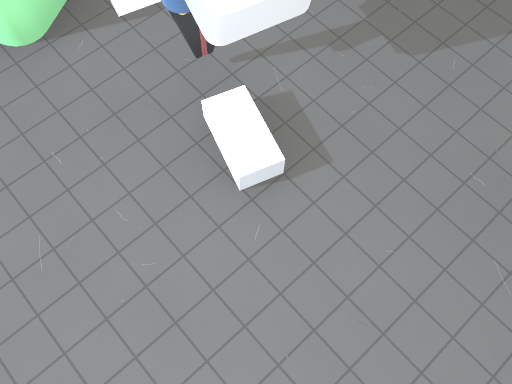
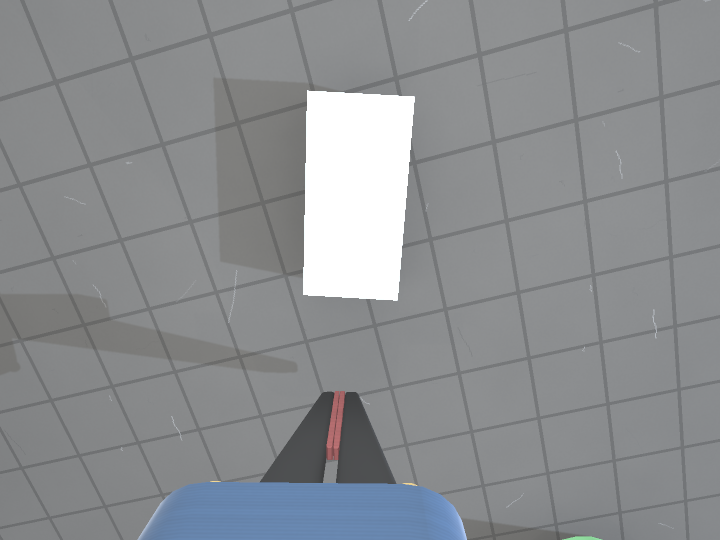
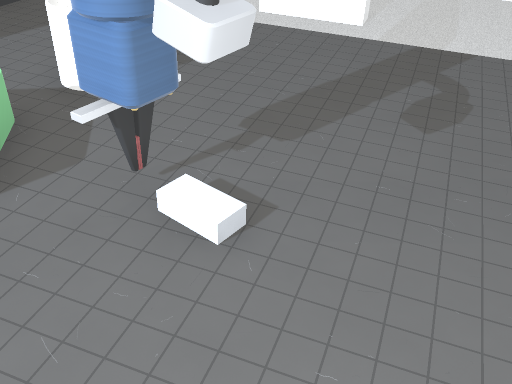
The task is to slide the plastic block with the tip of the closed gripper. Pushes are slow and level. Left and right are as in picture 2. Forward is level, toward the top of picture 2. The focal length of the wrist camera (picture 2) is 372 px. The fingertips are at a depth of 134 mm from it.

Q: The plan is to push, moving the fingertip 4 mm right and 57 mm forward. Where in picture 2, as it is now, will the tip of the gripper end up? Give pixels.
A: [350, 238]

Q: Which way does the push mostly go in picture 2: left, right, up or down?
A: up

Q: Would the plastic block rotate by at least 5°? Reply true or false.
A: false

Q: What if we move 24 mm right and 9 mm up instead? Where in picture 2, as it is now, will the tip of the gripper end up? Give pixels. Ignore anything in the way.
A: [409, 412]

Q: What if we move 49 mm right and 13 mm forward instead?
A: [479, 363]

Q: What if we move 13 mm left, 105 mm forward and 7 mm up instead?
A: [284, 69]
